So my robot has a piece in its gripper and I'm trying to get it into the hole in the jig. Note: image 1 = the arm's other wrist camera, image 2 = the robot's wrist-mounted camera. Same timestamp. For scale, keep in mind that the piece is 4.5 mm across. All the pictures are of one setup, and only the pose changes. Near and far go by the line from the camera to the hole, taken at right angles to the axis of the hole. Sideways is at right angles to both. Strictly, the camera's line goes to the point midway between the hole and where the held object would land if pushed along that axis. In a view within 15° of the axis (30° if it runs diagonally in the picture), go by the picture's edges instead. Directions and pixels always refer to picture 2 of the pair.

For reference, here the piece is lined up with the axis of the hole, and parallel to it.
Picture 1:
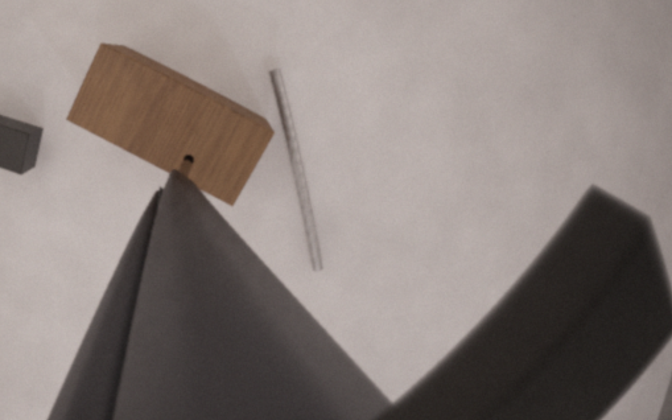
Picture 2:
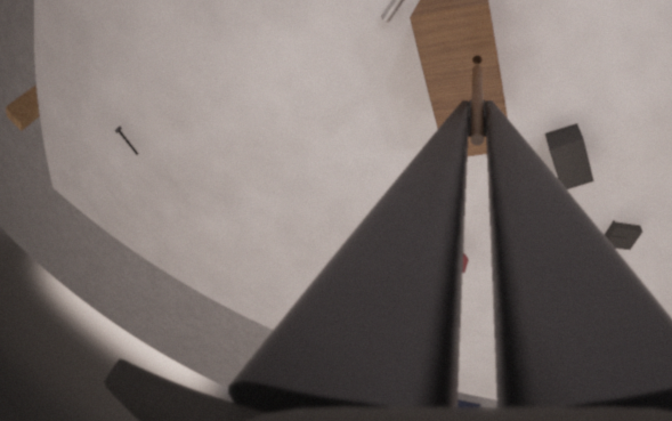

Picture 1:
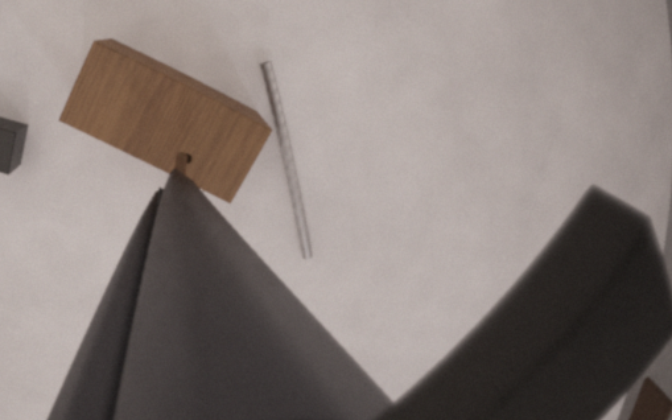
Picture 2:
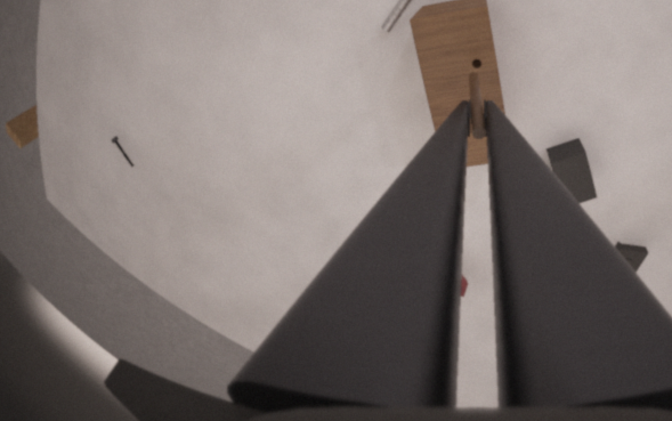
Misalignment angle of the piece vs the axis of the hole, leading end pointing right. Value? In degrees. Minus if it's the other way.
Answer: -2
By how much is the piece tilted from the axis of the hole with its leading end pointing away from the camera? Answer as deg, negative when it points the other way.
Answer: 0
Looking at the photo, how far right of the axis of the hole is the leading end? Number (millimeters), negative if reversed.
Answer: -1.3
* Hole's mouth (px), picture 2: [476, 63]

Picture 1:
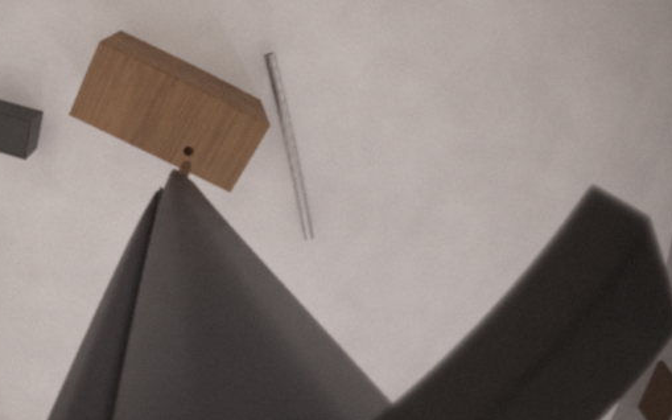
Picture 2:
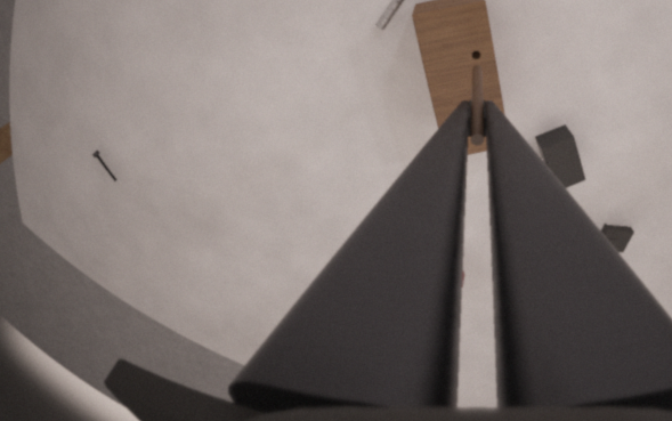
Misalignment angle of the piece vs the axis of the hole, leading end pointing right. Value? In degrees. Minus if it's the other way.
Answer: 8
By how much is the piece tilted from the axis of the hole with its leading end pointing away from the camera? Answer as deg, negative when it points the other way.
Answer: -4
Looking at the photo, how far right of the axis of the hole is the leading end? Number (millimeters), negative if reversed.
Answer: -2.1
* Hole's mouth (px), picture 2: [476, 55]

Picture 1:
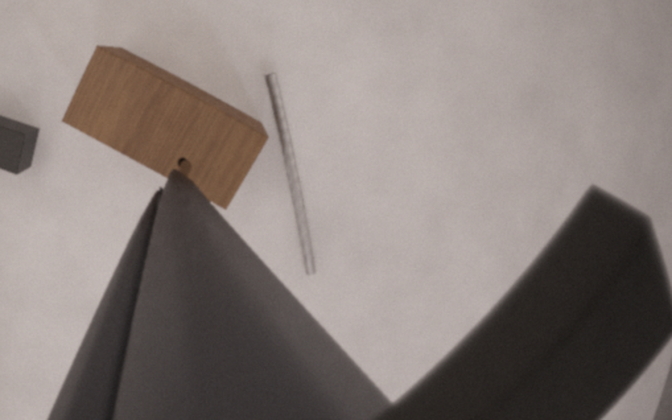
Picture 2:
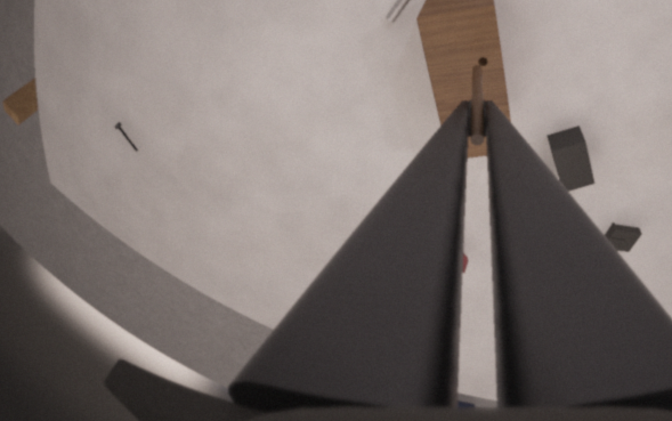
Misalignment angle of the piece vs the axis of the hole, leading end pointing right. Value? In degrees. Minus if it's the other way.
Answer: 0
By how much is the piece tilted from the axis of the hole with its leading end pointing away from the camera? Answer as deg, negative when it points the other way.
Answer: 0
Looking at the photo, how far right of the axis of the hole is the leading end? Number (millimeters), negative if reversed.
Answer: -2.7
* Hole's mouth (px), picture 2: [482, 61]
